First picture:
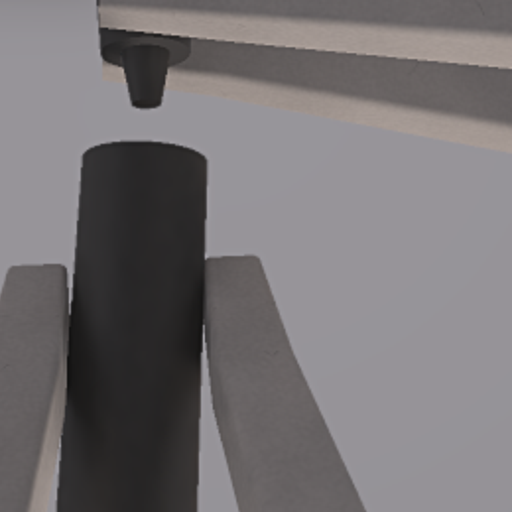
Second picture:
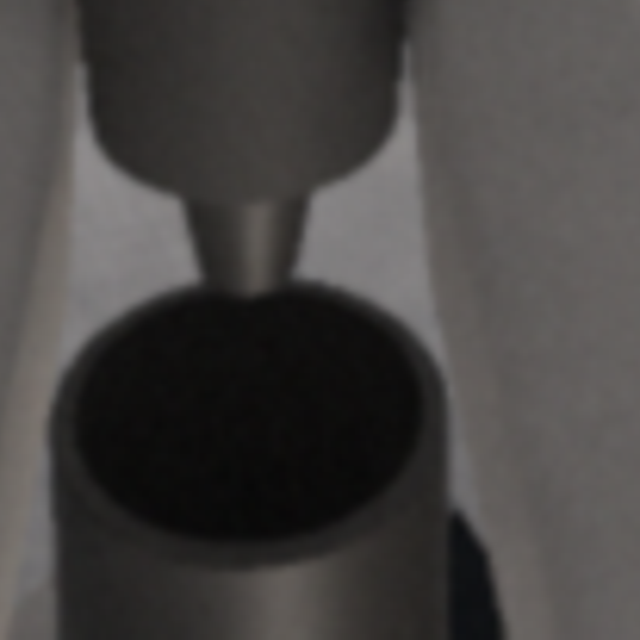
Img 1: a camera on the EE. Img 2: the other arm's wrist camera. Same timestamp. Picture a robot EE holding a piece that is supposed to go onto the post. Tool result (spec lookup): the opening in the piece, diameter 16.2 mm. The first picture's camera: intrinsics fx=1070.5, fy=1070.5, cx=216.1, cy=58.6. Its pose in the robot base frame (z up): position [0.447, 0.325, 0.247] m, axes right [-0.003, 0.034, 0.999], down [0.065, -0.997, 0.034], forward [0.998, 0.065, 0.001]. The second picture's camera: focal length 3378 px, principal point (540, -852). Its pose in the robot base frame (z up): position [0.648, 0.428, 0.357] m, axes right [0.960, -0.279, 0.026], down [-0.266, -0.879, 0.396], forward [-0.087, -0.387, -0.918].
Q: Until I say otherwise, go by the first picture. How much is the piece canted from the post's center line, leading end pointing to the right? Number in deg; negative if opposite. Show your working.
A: Leading end at (145, 158)
30 mm back along its center line: (134, 368)
If it were straight, that would be at (148, 368)
The difference has a component of 14.1 px to the left
At about 7.29 px/mm, that's 14.1 / 7.29 = 1.9 mm
Its tail end leans asin(1.9 / 30) = 4° that way, so its leading end points to the right
Final answer: 4
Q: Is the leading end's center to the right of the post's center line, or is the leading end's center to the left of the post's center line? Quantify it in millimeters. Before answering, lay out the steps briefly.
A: Leading end at (145, 158), post at (146, 104)
Gap along the axis ≈ 8.4 mm
Pushed straight on, it lands at (144, 104)
Its miss has a component of 2.0 px to the left
Scale that way ≈ 6.66 px/mm
Offset = 2.0 / 6.66 = 0.3 mm
Final answer: Left, 0.3 mm
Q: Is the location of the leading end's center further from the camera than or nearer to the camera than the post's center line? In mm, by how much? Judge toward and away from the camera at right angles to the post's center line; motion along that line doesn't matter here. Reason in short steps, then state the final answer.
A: The first picture: leading end at (145, 158), post at (146, 104)
The second picture: leading end at (249, 409), post at (247, 261)
Let g be the gap along the axis, d the offset away from the first picture's camera, and s the offset to the right in the first picture
s ≈ -0.3 mm
In the first picture it looks 8.0 mm out along the axis: 0.95 g + 0.32 d = 8.0
In the second picture it looks 0.0 mm across the axis (right is positive): 1.0 d - 0.02 s = 0.0
Solving: g = 8.4 mm, d = 0.0 mm
Final answer: 0.0 mm
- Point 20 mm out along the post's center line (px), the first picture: (148, 236)
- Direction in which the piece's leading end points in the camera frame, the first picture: [0.03, -0.93, 0.36]
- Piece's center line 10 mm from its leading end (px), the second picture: (252, 573)
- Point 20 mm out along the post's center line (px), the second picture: (253, 615)
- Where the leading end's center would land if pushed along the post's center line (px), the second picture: (247, 257)
